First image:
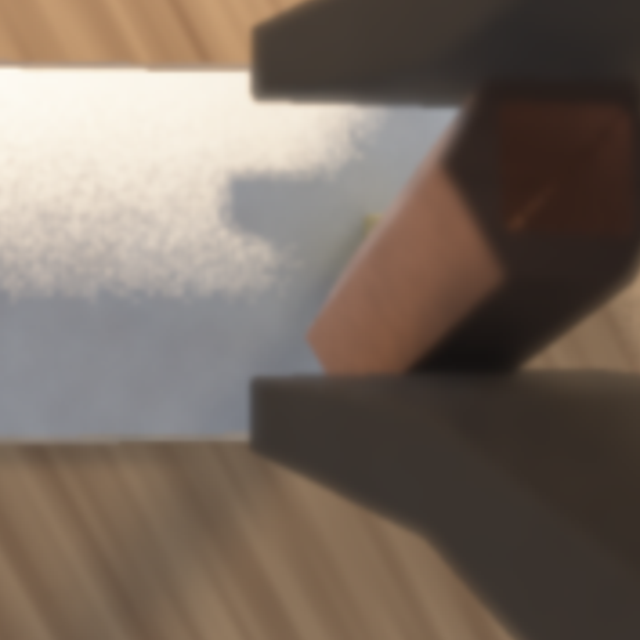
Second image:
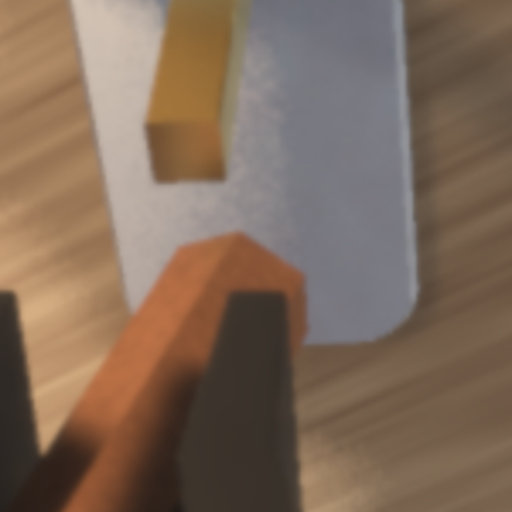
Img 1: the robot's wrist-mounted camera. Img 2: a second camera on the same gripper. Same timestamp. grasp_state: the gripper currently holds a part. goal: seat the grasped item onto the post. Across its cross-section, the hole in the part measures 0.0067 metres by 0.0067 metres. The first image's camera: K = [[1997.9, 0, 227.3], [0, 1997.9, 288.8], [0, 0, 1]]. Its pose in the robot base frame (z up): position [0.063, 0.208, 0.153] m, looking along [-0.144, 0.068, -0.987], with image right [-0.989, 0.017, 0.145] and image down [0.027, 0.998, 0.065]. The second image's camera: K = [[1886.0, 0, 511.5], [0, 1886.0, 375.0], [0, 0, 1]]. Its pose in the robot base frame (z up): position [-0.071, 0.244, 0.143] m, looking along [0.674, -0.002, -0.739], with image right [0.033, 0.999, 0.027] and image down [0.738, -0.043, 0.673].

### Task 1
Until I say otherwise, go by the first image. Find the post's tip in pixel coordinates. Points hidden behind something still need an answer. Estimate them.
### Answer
(508, 271)
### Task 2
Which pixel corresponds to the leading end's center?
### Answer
(398, 341)
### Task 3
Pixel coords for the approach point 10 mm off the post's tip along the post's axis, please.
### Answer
(549, 279)
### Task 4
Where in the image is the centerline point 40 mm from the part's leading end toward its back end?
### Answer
(564, 169)
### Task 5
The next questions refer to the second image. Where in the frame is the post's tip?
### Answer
(185, 152)
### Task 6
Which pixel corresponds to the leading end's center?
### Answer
(245, 287)
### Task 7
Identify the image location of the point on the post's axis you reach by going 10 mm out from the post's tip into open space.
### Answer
(173, 225)
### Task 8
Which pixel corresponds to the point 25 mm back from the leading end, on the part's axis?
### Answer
(122, 493)
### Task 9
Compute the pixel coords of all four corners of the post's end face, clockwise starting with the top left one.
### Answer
(142, 122), (219, 120), (227, 182), (153, 184)
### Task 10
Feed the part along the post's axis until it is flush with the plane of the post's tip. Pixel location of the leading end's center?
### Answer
(250, 241)
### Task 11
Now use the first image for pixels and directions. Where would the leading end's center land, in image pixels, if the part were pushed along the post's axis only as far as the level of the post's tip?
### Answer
(377, 333)
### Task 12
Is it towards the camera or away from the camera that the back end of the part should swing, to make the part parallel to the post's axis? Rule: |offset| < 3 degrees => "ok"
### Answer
away
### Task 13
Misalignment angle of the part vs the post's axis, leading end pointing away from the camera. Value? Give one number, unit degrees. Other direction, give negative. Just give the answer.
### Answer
+6
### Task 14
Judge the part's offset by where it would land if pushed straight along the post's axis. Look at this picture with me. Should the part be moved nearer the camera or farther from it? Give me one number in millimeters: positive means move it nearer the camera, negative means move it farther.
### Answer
-8 mm
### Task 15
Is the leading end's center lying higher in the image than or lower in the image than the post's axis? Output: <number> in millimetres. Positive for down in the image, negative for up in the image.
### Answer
+7
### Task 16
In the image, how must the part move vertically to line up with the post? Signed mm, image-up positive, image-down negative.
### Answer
+7 mm
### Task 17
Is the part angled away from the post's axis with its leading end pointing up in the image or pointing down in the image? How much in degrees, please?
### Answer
down, 17 degrees
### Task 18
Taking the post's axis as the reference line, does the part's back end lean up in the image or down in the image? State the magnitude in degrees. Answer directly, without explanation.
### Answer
up, 17 degrees
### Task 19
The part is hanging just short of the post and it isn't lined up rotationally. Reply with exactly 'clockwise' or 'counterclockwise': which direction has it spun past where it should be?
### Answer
clockwise
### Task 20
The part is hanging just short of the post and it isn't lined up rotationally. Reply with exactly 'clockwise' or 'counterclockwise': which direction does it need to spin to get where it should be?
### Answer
counterclockwise
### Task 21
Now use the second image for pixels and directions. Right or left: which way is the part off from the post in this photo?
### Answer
It's off to the right.
